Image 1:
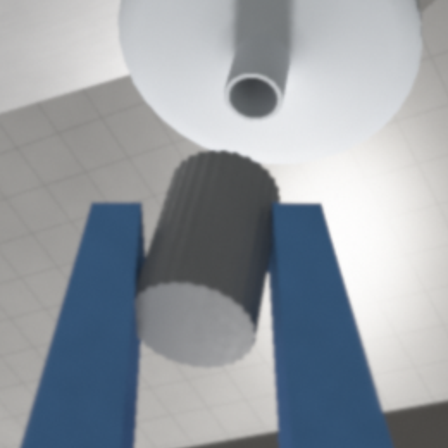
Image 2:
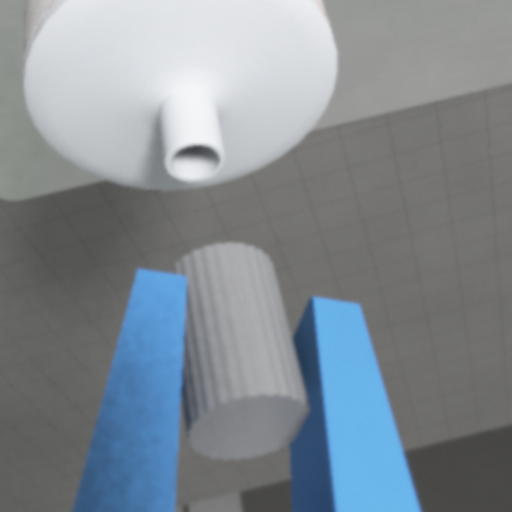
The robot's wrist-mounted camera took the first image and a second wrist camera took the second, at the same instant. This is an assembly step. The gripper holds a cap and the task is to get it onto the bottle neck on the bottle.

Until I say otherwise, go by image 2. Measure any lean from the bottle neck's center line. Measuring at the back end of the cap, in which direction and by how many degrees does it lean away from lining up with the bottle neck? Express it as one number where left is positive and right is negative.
-1.9°

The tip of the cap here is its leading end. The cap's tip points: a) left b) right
a

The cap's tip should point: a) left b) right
b

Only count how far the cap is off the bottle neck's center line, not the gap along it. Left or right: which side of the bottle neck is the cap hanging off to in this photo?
right

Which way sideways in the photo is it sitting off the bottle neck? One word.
right

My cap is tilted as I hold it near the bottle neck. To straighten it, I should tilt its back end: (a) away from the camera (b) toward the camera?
a
